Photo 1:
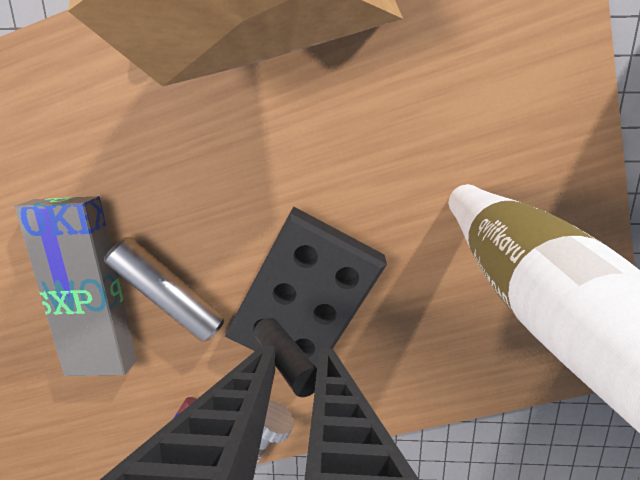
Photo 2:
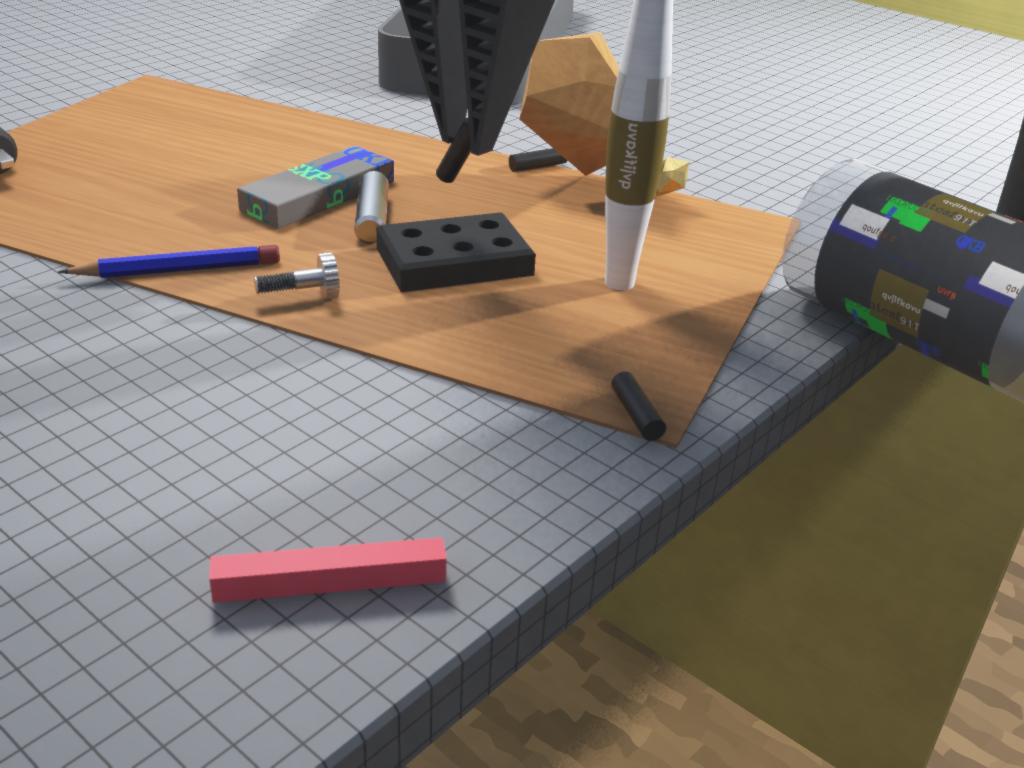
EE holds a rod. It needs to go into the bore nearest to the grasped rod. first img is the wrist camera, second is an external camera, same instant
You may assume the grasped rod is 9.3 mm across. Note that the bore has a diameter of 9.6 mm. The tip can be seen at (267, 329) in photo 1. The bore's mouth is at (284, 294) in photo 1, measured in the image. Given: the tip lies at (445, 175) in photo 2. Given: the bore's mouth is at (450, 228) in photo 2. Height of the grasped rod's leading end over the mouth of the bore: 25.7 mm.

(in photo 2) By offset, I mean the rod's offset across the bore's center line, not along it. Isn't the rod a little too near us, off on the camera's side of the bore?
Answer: No

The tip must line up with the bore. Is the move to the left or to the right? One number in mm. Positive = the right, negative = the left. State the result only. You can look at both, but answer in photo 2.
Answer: 2.9

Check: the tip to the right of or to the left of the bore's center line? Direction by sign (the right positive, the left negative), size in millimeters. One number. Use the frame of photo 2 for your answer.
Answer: -2.9

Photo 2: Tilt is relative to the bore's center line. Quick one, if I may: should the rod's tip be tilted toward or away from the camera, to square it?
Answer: Toward

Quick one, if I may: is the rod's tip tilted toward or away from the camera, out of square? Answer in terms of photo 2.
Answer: Away

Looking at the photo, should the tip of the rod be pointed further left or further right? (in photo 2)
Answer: It should be pointed further right.

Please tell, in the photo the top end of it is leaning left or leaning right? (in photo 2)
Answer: right
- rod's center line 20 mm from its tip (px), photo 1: (290, 360)
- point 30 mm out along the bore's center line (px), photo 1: (272, 333)
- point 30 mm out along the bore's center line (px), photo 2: (452, 167)
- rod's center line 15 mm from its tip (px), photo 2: (458, 152)
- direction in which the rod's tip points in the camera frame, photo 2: [-0.42, 0.51, 0.75]
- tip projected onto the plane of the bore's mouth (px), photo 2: (444, 227)
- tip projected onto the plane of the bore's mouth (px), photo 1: (277, 296)
